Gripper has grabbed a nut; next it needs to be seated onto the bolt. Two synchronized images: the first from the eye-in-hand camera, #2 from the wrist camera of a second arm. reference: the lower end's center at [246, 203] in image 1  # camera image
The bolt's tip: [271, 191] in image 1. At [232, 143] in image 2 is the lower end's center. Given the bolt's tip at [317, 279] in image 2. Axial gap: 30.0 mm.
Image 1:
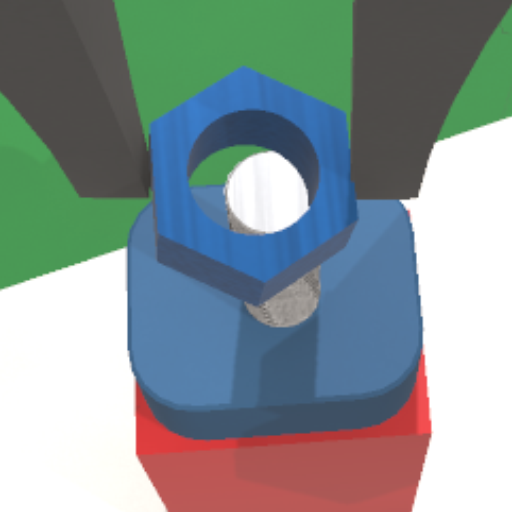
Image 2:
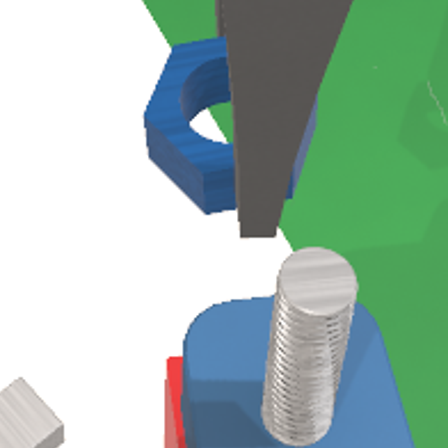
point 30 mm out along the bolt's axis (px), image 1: [259, 84]
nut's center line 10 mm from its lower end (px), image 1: [253, 172]
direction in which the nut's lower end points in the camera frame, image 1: [-0.14, 0.33, 0.93]
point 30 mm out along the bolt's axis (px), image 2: [338, 145]
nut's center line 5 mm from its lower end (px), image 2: [232, 121]
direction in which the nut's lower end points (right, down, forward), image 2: [0.04, 0.67, 0.74]
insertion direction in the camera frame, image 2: [-0.02, 0.76, 0.64]
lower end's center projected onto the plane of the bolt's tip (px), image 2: [223, 277]
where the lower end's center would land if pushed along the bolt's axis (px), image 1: [260, 296]
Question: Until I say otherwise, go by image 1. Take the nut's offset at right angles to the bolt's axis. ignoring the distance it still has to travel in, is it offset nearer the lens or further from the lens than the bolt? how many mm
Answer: nearer the lens, 13.5 mm
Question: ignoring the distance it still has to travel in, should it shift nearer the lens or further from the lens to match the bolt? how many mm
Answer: further from the lens, 13.5 mm
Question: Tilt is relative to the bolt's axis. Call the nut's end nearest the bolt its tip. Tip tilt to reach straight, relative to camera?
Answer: 5° toward the camera.
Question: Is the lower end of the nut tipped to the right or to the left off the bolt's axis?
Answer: left
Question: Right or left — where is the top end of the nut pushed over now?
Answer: It is pushed over to the right.
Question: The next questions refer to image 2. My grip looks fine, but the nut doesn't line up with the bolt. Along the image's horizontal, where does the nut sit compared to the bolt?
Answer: To the left of it.
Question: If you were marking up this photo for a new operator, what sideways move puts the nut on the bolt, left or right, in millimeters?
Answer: Right, 13.6 mm
